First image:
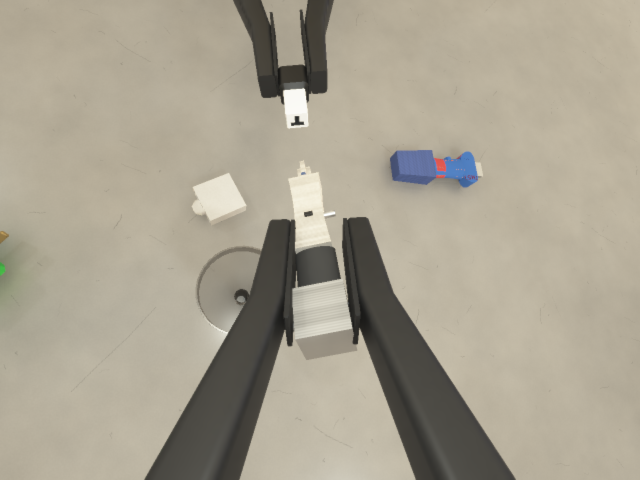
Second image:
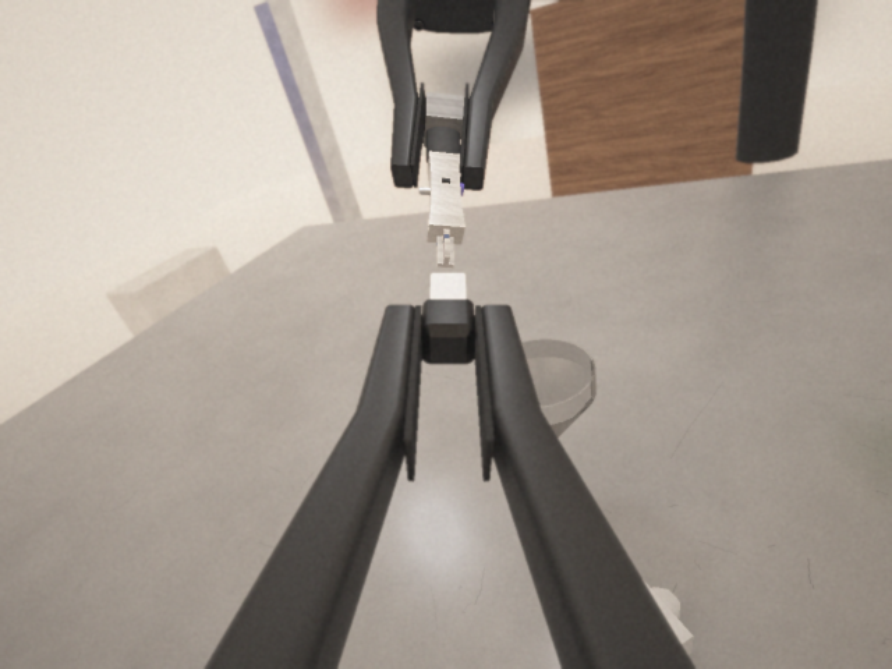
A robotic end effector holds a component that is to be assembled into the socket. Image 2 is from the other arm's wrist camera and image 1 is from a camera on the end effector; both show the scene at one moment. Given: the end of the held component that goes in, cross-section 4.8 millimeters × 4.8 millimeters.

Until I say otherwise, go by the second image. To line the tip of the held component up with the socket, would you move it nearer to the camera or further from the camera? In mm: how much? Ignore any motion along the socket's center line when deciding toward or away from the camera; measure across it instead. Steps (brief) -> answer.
The second image: tip at [446, 262], socket at [448, 286]
The first image: tip at [302, 166], socket at [297, 120]
Let g be the gap along the axis, d the offset away from the second image's camera, and s the offset to the right in the second image
s ≈ -0.4 mm
In the second image it looks 6.8 mm out along the axis: 0.55 g - 0.84 d = 6.8
In the first image it looks 15.9 mm out along the axis: 0.75 g + 0.66 d = 15.9
Solving: g = 18.0 mm, d = 3.7 mm
Final answer: nearer, 3.7 mm
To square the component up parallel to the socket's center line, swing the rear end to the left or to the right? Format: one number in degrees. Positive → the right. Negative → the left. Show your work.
Tip at [446, 262]
50 mm back along its center line: [443, 146]
If it were straight, that would be at [446, 192]
The difference has a component of 2.7 px to the left
At about 2.86 px/mm, that's 2.7 / 2.86 = 0.9 mm
Its rear end leans asin(0.9 / 50) = 1° that way, so its tip points to the right
Final answer: 1
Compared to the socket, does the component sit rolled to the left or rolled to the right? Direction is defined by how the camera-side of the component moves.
right
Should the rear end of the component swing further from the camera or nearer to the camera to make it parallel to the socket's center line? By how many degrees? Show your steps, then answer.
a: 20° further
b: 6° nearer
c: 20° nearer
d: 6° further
Tip at [446, 262]
50 mm back along its center line: [443, 146]
If it were straight, that would be at [446, 192]
The difference has a component of 48.8 px nearer to the camera
At about 2.85 px/mm, that's 48.8 / 2.85 = 17.1 mm
Its rear end leans asin(17.1 / 50) = 20° that way, so its tip points further from the camera
Final answer: a
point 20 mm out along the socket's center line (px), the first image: [301, 165]
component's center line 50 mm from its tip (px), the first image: [318, 275]
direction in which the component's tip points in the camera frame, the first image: [-0.12, -0.74, 0.66]
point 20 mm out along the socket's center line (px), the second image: [447, 247]
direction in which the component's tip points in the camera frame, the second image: [0.02, 0.86, -0.51]
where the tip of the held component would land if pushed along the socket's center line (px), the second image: [446, 298]
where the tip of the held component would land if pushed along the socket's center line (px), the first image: [298, 127]
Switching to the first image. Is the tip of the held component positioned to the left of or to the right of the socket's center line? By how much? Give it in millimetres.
right, 0.4 mm
